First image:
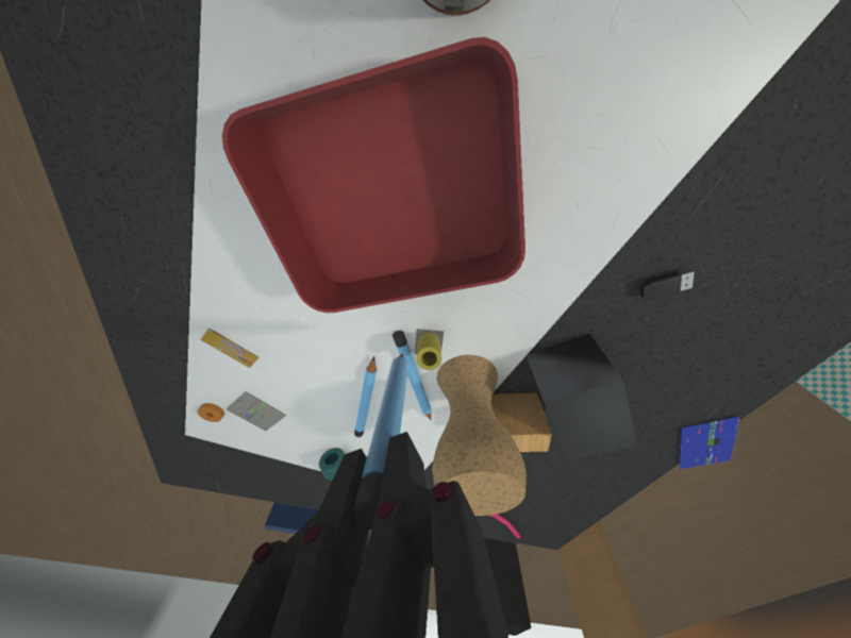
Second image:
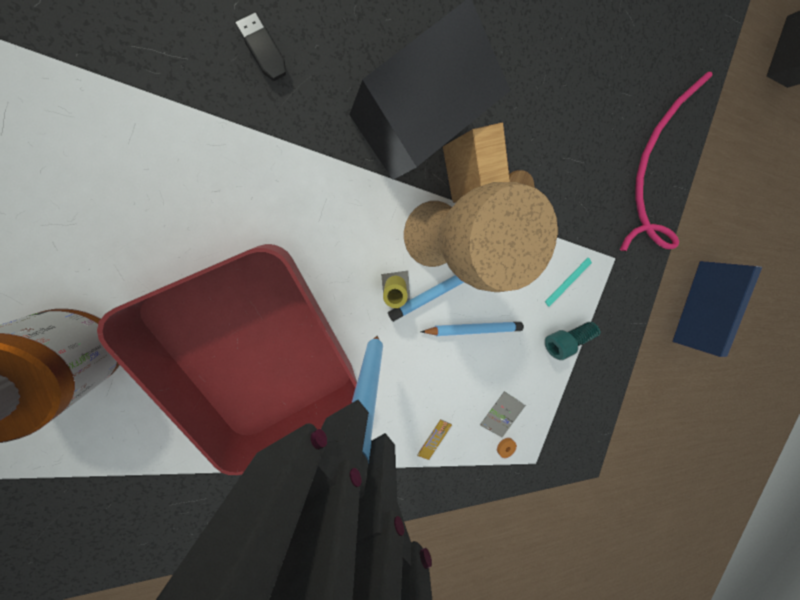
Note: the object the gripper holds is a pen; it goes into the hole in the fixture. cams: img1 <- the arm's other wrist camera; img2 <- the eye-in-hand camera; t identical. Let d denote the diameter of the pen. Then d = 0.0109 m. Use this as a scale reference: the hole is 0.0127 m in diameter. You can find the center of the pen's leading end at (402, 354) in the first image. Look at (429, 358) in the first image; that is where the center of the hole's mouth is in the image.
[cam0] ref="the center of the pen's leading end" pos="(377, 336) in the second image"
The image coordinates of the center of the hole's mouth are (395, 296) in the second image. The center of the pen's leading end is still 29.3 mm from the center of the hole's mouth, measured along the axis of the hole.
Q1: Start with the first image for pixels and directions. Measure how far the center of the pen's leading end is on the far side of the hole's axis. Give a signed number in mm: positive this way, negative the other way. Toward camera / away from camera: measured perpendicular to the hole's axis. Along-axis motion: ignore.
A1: -14.8

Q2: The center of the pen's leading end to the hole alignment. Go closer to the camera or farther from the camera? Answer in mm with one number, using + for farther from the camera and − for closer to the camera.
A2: 14.8

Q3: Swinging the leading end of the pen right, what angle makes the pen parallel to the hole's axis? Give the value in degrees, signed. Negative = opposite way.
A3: 0.0

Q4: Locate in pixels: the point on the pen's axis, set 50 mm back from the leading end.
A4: (394, 392)

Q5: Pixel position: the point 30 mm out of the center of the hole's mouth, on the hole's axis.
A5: (429, 376)

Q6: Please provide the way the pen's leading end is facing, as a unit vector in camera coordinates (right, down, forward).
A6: [0.00, -0.28, 0.96]

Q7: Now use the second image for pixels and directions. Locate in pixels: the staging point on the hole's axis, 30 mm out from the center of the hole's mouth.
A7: (394, 307)

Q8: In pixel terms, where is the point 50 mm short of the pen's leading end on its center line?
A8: (369, 372)

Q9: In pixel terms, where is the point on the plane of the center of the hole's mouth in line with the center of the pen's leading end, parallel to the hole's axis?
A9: (379, 321)

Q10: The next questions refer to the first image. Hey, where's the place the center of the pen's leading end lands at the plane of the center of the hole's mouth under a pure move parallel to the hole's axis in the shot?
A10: (404, 339)

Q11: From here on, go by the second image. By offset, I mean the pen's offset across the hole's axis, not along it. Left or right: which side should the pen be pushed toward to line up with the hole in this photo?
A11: right

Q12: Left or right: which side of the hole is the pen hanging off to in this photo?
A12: left
